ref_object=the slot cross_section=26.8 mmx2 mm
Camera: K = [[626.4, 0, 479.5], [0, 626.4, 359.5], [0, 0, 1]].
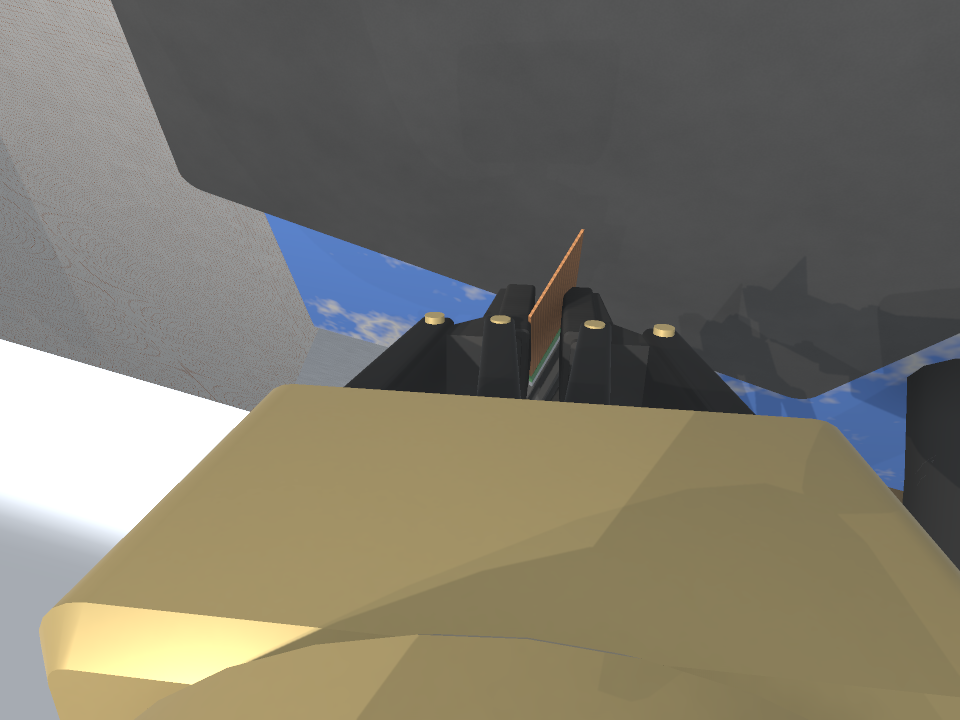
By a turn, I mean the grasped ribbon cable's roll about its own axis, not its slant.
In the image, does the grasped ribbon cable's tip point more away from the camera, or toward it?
away
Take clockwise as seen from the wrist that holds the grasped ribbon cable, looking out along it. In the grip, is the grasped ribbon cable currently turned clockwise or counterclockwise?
clockwise
